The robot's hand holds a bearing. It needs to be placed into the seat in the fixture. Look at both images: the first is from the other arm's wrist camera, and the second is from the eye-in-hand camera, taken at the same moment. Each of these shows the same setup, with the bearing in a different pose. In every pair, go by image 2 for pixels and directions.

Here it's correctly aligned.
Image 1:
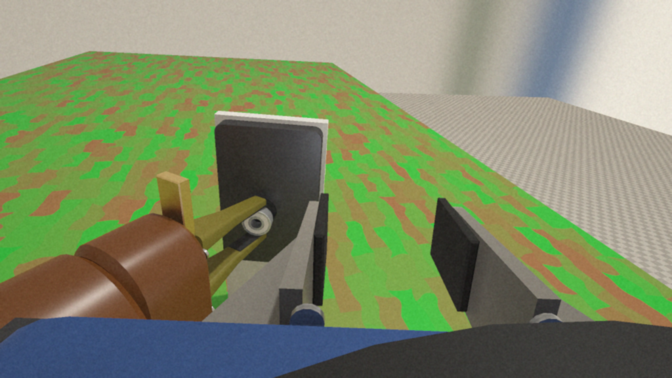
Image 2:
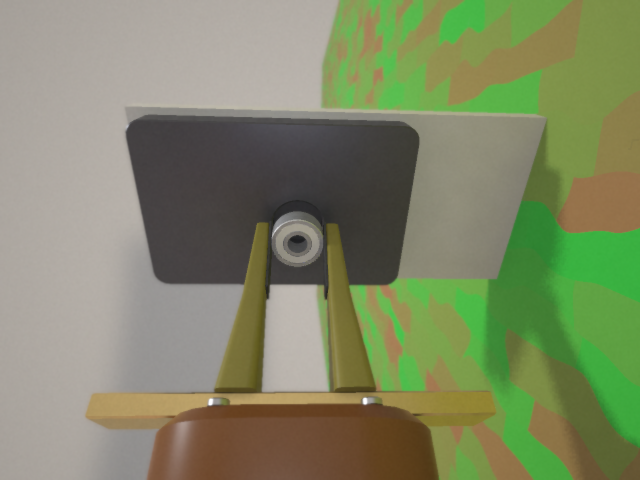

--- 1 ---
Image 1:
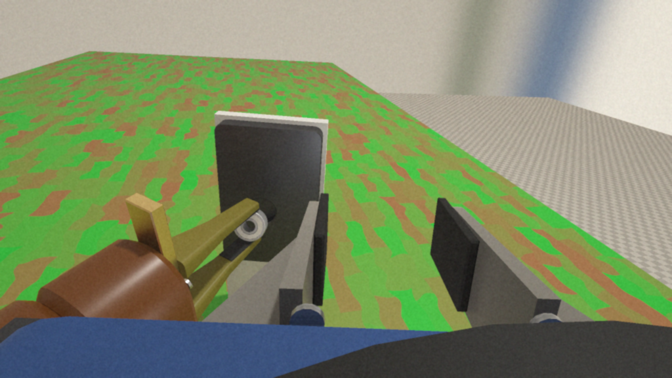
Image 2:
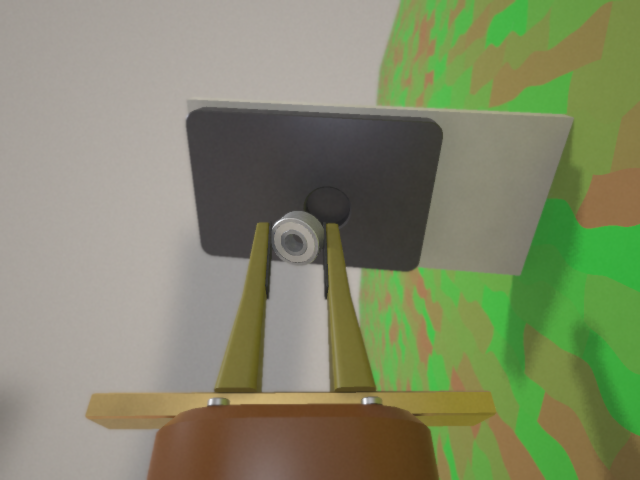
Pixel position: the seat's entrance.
[327, 209]
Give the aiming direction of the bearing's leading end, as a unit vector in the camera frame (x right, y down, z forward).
[0.33, -0.43, 0.84]
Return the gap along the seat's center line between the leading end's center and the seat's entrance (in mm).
25.6 mm
